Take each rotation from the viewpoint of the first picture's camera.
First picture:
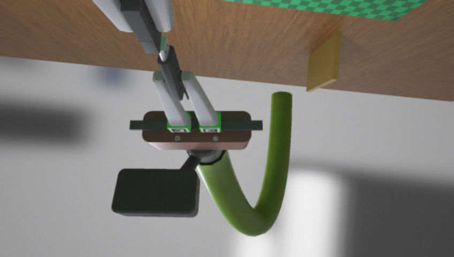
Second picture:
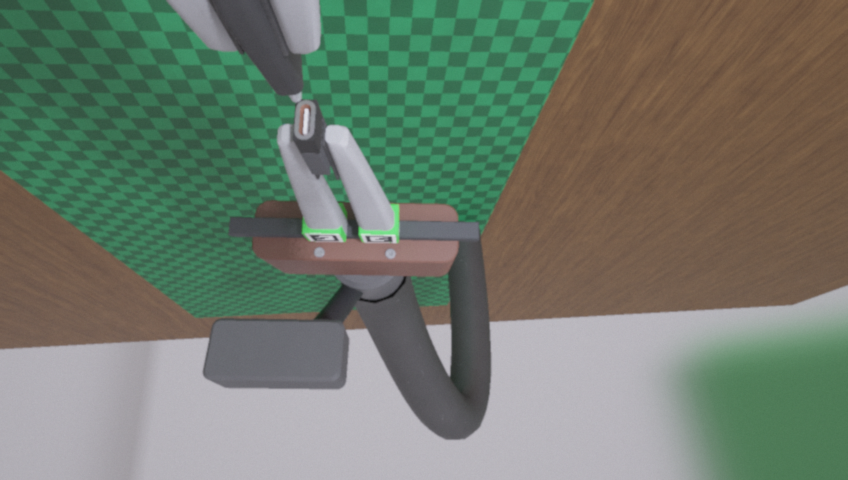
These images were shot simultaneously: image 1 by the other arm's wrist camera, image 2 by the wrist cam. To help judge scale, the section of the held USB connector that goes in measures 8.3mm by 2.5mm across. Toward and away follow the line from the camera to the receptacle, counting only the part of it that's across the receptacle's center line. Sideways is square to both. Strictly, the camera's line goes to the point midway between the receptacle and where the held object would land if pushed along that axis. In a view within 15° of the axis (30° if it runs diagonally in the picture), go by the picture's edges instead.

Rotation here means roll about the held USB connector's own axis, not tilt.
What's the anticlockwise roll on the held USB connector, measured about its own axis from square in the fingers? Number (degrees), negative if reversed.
-6
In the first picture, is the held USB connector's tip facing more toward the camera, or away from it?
Toward
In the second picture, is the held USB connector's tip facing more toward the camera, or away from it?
Away
